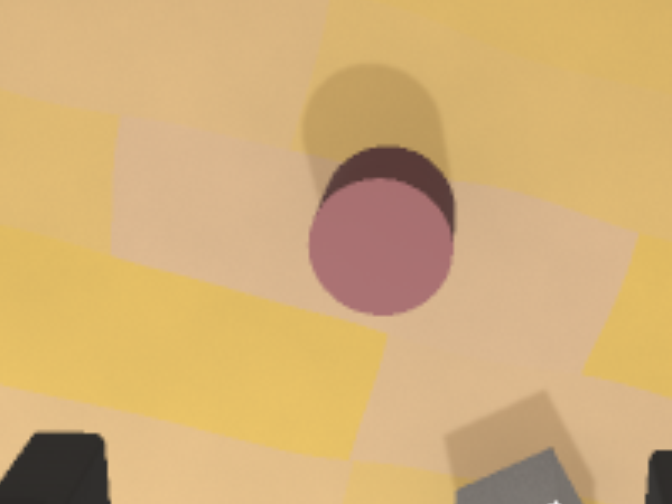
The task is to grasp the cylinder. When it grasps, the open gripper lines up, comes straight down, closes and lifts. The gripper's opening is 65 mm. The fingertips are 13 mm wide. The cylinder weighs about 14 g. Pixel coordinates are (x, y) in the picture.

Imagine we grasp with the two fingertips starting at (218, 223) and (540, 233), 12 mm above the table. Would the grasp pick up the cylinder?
Yes
